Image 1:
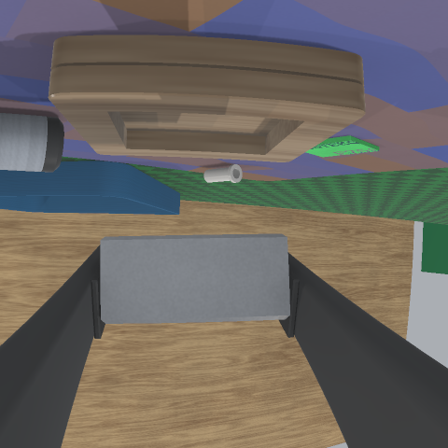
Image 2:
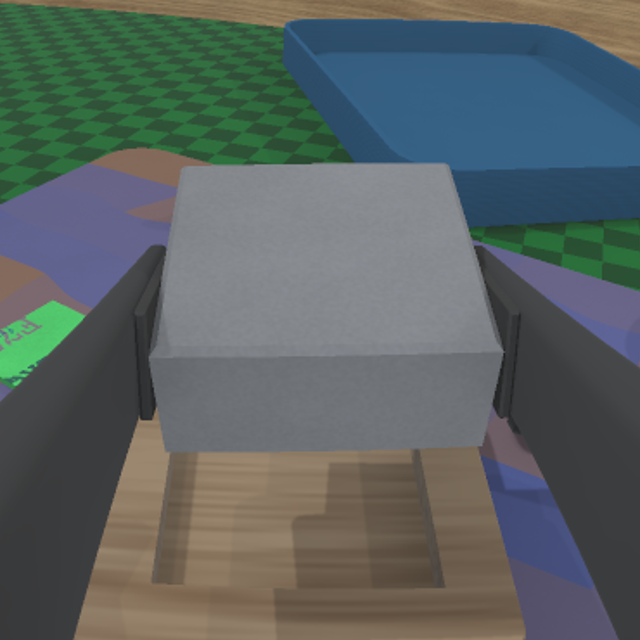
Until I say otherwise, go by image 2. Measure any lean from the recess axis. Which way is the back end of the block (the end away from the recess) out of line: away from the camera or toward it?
Toward it
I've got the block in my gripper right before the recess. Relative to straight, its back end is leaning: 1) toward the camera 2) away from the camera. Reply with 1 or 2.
1
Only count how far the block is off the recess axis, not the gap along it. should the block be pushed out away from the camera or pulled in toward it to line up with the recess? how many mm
pushed out away from the camera, 1 mm
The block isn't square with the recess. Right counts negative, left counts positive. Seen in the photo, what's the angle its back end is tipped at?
2.4°
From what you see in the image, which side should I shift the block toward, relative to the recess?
The left
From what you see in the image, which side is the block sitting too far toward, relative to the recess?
The right
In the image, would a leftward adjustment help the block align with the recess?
Yes
